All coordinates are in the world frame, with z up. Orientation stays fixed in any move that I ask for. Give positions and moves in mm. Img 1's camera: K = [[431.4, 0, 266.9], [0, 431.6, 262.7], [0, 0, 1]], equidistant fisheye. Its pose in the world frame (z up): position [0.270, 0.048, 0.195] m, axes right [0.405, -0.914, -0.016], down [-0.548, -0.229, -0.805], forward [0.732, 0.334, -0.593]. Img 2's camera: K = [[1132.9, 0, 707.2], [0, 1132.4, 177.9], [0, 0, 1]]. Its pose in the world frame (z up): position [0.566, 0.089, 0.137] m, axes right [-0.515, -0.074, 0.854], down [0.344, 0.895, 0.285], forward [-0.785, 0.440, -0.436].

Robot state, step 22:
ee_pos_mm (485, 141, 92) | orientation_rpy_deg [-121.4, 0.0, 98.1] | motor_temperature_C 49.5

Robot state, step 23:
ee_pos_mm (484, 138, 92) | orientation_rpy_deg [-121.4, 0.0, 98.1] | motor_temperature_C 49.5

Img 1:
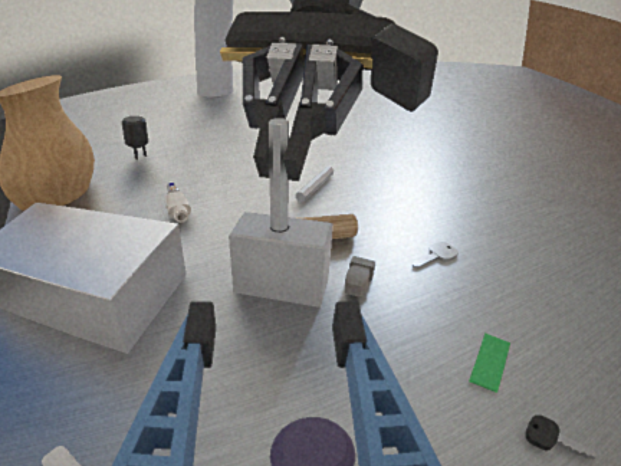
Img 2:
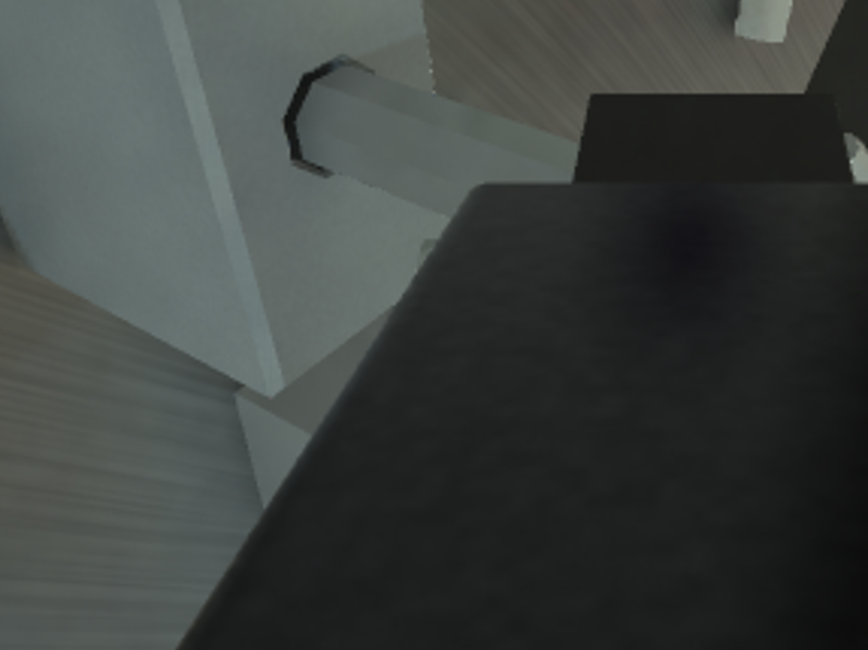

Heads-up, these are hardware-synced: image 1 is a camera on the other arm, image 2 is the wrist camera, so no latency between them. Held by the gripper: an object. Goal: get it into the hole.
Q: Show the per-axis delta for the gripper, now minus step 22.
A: (-1, -3, 0)
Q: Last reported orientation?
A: [-121.4, 0.0, 98.1]
